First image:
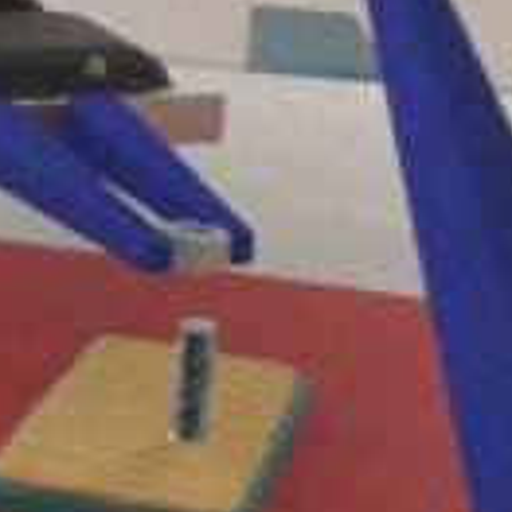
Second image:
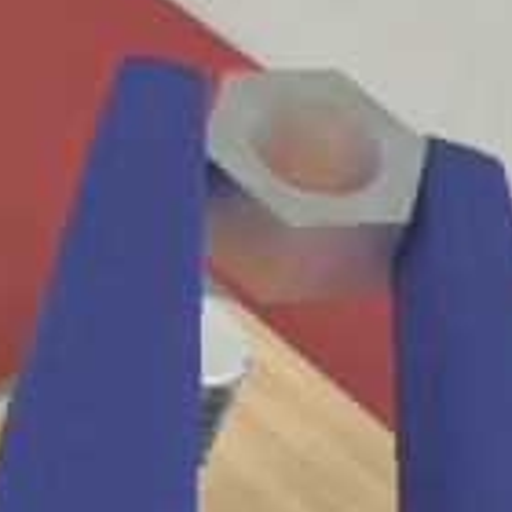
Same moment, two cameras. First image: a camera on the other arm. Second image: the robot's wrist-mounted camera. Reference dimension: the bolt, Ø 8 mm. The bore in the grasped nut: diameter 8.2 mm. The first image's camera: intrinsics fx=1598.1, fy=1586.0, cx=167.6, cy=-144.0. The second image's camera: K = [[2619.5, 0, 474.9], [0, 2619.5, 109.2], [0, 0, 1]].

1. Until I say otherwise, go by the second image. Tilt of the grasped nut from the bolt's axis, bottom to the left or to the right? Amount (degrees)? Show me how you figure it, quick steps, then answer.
Bottom at [284, 224]
10 mm back along its center line: [332, 106]
If it were straight, that would be at [338, 102]
The difference has a component of 4.1 px to the left
At about 17.22 px/mm, that's 4.1 / 17.22 = 0.2 mm
Its tail end leans asin(0.2 / 10) = 1° that way, so its bottom points to the right
=> Right, 1°
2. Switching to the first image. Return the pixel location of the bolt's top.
[198, 323]
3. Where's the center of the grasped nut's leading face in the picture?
[191, 264]
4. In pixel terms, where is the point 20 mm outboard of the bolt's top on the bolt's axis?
[207, 227]
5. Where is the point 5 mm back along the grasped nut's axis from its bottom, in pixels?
[193, 239]
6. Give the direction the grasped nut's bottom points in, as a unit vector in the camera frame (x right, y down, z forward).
[-0.10, 1.00, -0.01]
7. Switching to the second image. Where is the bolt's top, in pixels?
[194, 336]
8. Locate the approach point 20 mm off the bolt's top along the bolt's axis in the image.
[293, 102]
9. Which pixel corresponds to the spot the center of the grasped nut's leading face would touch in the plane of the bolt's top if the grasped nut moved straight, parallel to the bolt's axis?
[224, 360]
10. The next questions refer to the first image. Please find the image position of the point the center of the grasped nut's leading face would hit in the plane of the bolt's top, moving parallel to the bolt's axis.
[186, 322]
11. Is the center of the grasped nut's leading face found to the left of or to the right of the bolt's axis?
Left
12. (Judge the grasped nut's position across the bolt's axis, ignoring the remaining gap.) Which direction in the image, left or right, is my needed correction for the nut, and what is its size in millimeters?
Right, 2.5 mm
